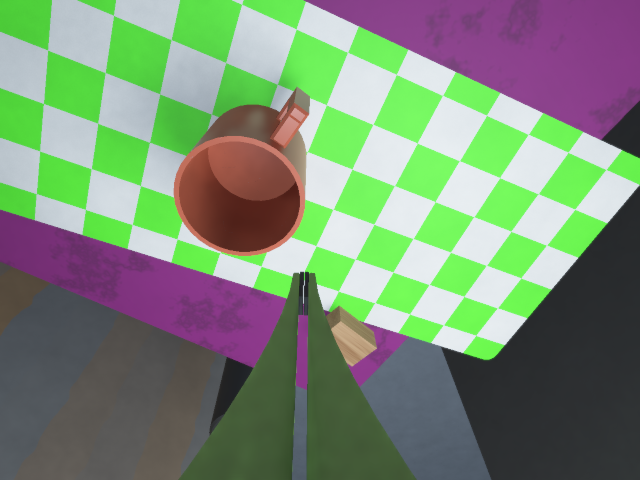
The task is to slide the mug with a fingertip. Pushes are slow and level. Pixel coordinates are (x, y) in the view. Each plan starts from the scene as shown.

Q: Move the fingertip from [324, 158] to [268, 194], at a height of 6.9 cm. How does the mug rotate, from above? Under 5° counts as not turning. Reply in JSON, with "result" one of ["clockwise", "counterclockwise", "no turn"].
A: {"result": "clockwise"}

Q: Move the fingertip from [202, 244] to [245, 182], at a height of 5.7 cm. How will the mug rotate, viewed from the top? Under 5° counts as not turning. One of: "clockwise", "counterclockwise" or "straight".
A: straight

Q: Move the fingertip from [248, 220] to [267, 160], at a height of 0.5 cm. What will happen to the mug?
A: It slides, and turns counterclockwise by about 15° (seen from above).

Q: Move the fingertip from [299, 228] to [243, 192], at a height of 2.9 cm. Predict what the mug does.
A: It slides, and turns clockwise by about 40° (seen from above).

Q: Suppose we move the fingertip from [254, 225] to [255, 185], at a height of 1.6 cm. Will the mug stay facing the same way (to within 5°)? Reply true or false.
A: true

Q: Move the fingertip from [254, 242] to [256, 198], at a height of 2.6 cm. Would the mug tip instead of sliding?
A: No

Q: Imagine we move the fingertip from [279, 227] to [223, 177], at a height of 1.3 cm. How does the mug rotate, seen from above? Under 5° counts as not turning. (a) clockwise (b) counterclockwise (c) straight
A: a

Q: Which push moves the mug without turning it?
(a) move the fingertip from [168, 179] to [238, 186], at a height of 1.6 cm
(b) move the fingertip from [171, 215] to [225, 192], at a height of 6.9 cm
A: (b)

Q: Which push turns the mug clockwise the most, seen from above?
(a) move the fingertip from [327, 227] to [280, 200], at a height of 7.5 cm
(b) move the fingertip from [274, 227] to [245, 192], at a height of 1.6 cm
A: (b)

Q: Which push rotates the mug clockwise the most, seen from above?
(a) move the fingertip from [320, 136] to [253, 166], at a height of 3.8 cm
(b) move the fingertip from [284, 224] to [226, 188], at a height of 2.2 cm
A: (b)
